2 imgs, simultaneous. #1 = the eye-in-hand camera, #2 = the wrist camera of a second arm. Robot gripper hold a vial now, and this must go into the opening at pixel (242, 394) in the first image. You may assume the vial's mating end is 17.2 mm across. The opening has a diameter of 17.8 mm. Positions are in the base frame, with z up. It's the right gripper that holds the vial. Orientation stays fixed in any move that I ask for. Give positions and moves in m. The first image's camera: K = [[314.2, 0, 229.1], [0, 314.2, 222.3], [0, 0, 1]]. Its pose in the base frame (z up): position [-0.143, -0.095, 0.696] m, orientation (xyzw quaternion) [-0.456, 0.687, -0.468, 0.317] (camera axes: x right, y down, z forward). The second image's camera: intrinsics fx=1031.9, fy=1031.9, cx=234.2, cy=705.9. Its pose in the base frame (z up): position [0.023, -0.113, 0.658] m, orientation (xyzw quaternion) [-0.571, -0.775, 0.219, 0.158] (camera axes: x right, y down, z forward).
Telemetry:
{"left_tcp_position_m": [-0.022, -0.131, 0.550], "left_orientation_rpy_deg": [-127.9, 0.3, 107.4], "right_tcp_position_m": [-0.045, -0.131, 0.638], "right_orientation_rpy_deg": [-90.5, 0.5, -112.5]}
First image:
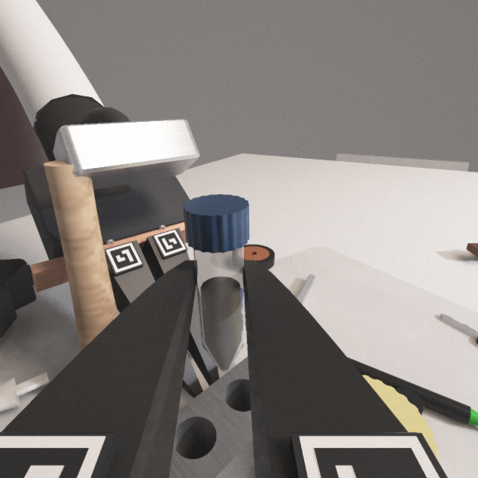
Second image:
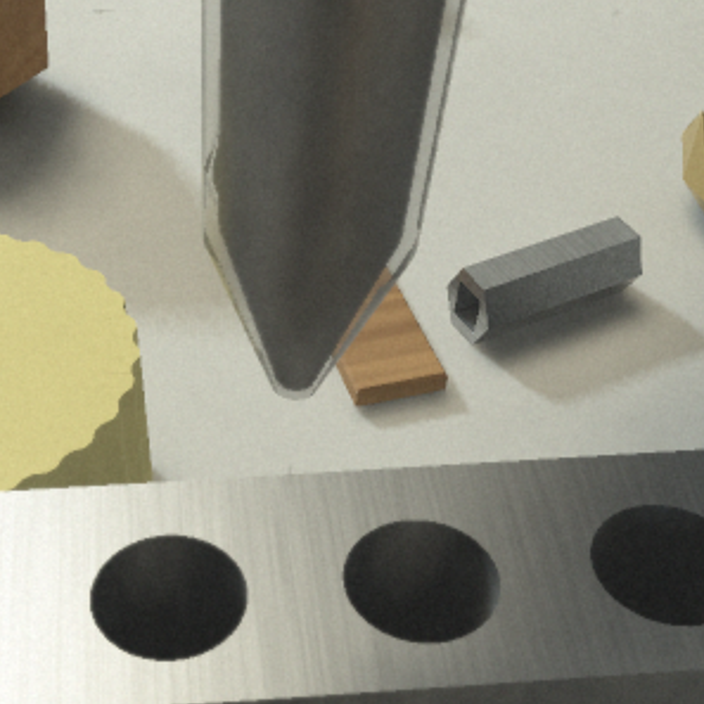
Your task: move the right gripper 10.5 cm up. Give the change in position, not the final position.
[0.000, 0.000, 0.105]
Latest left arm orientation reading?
[-127.9, 0.3, 107.4]
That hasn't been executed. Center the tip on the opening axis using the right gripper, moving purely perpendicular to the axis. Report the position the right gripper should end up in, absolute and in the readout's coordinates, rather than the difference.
[-0.038, -0.142, 0.638]
